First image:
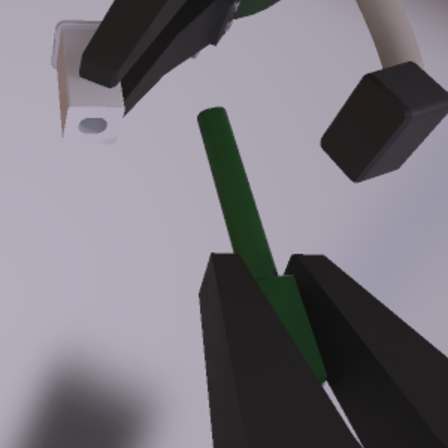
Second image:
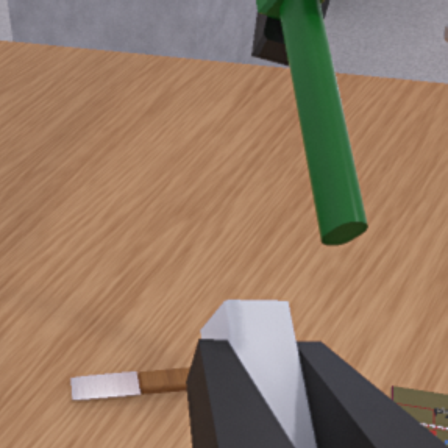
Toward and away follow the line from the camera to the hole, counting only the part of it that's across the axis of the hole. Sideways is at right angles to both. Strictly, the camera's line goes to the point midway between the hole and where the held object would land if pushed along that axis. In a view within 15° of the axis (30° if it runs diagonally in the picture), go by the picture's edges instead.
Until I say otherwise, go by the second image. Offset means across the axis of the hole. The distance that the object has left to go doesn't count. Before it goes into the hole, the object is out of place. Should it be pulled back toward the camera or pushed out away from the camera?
Pushed out

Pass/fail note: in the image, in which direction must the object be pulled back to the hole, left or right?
Left

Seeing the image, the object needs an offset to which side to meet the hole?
The left

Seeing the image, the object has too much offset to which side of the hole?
The right

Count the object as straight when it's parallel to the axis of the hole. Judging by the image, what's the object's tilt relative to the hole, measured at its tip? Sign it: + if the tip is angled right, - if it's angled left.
-2°

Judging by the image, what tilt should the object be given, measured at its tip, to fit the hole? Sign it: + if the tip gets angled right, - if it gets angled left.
2°

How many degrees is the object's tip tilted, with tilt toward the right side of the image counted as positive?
-2°
